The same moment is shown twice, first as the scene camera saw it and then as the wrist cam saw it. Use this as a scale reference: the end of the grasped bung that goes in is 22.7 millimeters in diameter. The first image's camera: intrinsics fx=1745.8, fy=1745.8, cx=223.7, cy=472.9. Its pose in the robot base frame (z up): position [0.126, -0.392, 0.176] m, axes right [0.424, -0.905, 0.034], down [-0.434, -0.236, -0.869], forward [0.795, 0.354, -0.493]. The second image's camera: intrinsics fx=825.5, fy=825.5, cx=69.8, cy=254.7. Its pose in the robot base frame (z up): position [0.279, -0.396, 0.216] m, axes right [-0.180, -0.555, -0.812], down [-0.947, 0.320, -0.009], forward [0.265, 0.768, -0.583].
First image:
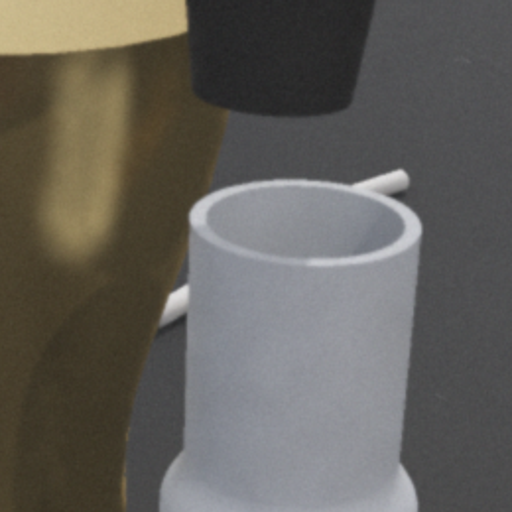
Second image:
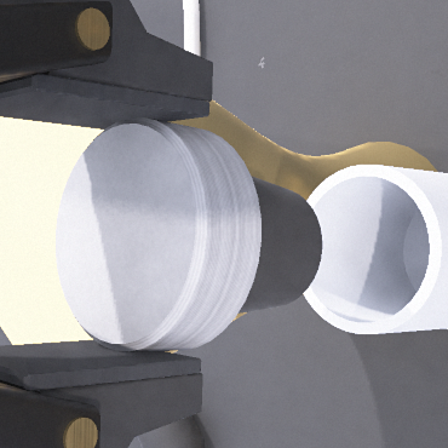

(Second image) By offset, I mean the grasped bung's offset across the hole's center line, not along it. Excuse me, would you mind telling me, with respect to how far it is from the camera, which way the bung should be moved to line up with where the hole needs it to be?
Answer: Nearer the camera
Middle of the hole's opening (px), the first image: (305, 220)
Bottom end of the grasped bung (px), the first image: (272, 93)
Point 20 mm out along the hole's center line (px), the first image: (315, 53)
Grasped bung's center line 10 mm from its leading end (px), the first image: (278, 7)
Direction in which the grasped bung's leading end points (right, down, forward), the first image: [-0.06, 0.88, 0.46]
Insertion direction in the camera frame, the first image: [-0.03, 0.87, 0.49]
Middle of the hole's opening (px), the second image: (361, 249)
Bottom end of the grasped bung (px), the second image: (273, 247)
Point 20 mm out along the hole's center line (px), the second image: (278, 247)
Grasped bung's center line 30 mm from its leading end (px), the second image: (125, 234)
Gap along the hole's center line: 13.7 mm
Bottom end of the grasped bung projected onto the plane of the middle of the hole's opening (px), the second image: (328, 248)
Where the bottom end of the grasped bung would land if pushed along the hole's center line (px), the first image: (266, 205)
